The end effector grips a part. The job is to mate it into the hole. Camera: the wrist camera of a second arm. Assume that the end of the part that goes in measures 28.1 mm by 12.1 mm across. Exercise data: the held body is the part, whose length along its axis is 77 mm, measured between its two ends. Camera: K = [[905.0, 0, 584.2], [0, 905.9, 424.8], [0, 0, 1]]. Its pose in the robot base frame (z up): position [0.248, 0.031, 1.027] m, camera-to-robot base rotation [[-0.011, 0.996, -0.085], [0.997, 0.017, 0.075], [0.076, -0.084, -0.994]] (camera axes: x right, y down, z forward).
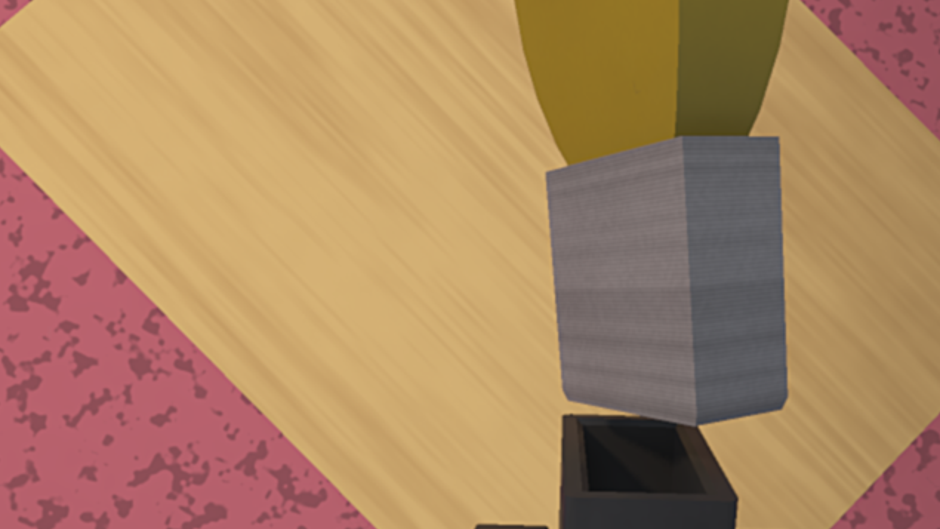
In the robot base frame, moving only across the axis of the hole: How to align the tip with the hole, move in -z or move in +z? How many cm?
-z, 0.1 cm
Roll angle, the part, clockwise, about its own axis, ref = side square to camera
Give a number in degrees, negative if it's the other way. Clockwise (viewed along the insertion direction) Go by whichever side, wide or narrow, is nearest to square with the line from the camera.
-35
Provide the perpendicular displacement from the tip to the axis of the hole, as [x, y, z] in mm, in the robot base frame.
[-0.5, -2.8, -1.3]
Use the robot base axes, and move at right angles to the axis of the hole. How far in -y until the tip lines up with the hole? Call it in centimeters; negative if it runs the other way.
0.3
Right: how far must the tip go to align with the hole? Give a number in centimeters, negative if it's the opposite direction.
-0.3
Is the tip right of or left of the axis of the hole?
right
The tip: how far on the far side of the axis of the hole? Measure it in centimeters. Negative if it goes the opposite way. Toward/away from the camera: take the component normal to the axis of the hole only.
-0.1
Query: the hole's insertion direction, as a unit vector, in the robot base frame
[0.94, 0.00, -0.34]
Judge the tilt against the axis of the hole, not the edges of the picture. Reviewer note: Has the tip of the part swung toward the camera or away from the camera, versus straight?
The tip has swung 4° toward the camera.
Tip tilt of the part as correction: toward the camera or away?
As correction, the tip should be tilted 4° away from the camera.
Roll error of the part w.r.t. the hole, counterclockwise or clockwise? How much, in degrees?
counterclockwise, 29 degrees
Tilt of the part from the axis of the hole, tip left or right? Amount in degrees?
right, 7 degrees
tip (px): (666, 405)
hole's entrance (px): (638, 451)
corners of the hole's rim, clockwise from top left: (582, 419), (675, 421), (709, 492), (589, 489)
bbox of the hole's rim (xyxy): [582, 419, 709, 492]
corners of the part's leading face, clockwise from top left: (567, 400), (643, 388), (781, 409), (695, 426)
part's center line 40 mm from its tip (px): (645, 42)
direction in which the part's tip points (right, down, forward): [0.07, 0.98, 0.18]
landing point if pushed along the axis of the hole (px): (663, 454)
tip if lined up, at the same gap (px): (640, 401)
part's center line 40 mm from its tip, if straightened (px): (688, 36)
